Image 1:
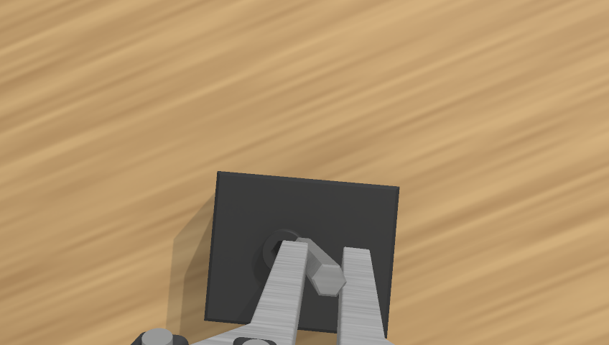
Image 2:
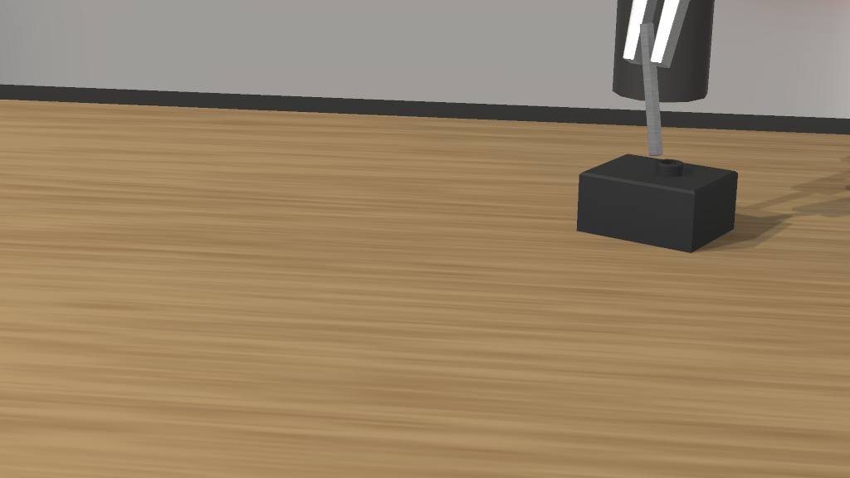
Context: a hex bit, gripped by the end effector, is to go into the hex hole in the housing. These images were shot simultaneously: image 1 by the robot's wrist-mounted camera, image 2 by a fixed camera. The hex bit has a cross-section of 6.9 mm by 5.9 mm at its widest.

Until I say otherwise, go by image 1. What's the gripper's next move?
Swing the hex bit's back end 8 degrees left, pivoting on its tip. Move the hex bit 6 mm left and 2 mm down in the image. Then guide it straight in.
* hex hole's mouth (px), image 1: (283, 252)
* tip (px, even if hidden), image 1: (302, 248)
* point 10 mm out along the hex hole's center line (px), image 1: (280, 256)
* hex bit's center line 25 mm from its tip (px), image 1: (311, 258)
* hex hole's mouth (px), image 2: (669, 162)
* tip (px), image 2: (656, 154)
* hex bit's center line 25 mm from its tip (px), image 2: (652, 99)
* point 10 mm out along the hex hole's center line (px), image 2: (670, 140)
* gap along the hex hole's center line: 3 mm
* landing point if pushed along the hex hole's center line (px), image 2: (655, 161)
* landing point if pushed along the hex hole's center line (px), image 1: (303, 247)
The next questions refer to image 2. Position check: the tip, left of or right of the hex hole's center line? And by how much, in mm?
6 mm left
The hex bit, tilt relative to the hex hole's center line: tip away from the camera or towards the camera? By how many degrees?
3 degrees towards
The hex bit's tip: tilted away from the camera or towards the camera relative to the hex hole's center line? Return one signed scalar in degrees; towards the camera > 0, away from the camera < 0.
+3
